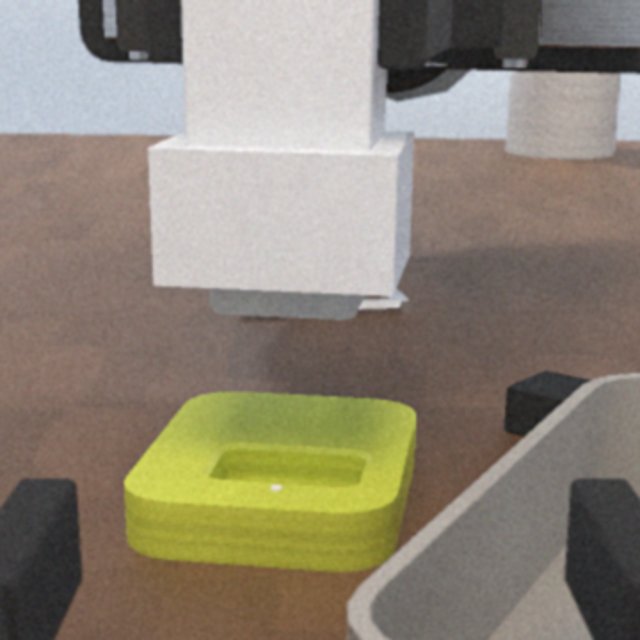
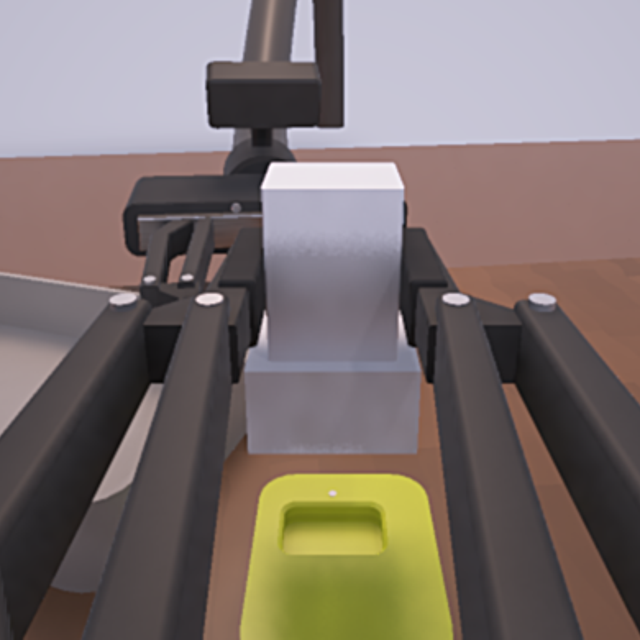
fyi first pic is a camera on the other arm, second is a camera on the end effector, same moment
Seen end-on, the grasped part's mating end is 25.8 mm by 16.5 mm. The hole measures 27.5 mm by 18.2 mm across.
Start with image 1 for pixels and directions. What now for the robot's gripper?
It's lined up and straight, so guide it straight in.
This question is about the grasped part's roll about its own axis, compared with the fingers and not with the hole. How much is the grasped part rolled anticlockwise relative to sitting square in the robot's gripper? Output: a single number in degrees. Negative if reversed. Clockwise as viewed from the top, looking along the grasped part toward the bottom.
0
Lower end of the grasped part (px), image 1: (288, 306)
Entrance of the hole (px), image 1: (288, 463)
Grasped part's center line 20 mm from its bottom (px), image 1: (289, 189)
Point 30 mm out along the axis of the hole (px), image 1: (288, 303)
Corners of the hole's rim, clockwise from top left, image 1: (225, 443), (368, 451), (357, 486), (204, 476)
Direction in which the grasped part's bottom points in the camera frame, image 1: [-0.01, 0.92, 0.38]
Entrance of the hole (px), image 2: (332, 526)
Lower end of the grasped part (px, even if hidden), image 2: (332, 434)
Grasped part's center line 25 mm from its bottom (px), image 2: (332, 348)
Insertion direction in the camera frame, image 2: [0.00, 0.94, 0.33]
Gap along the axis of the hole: 0.029 m
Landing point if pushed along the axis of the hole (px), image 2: (332, 526)
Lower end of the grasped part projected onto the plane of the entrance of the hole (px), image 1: (288, 463)
